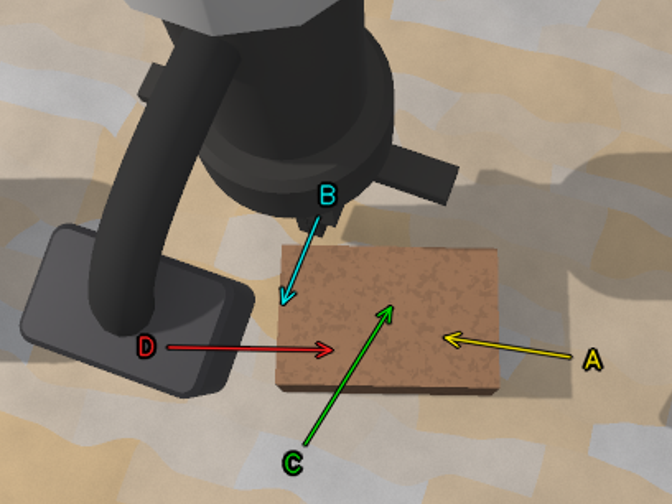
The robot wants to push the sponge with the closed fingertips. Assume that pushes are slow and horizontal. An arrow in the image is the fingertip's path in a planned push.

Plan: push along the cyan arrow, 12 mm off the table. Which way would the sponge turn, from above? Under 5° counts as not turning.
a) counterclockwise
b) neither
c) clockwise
a

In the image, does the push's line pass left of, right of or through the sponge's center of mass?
Left of it

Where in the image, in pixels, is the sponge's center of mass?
[388, 321]

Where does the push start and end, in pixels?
From [318, 217] to [283, 303]
